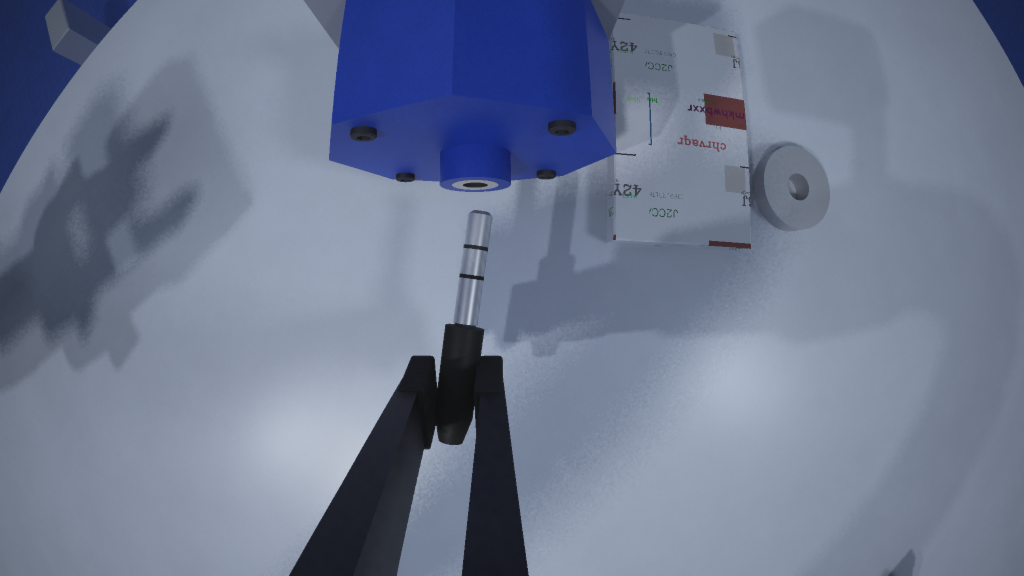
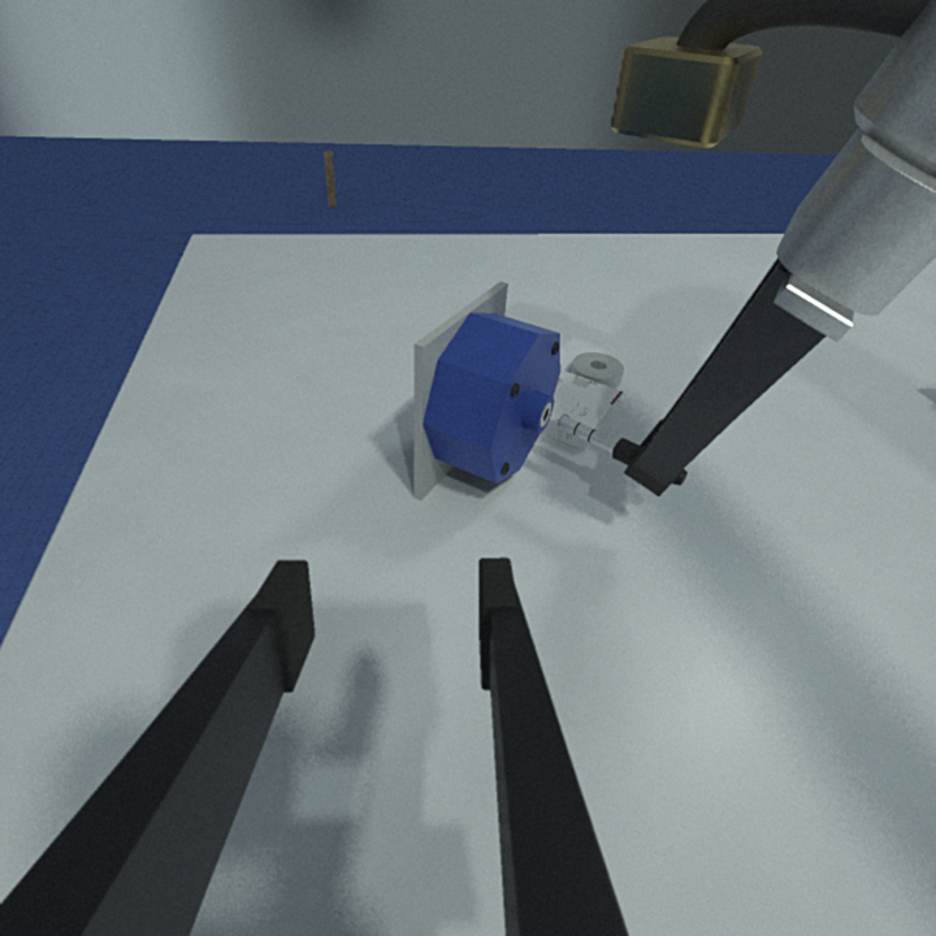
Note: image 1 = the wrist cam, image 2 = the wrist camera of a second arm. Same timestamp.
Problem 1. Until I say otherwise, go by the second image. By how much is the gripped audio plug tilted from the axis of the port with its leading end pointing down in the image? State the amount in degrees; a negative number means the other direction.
-5

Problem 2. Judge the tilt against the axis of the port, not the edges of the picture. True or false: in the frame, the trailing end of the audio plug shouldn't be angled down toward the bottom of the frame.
True

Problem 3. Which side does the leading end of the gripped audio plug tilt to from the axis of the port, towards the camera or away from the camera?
away

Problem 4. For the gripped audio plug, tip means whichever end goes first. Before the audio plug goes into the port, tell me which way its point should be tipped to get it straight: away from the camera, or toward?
Toward

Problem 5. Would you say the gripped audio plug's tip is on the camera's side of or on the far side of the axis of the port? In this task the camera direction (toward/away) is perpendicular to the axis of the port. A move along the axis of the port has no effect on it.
far side

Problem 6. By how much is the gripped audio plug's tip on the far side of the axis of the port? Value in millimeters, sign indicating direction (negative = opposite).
2.0
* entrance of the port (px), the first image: [475, 185]
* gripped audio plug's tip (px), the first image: [481, 211]
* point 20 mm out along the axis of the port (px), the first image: [475, 262]
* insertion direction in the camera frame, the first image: [-0.01, -1.00, -0.01]
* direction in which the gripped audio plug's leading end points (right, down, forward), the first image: [0.14, -0.99, -0.01]
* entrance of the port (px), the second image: [546, 414]
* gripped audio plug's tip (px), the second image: [560, 420]
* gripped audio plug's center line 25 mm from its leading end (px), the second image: [607, 443]
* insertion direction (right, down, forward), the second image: [-0.87, -0.35, 0.34]
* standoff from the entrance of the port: 6.8 mm
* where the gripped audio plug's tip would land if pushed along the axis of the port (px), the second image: [546, 416]
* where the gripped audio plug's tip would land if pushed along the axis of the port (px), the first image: [481, 186]
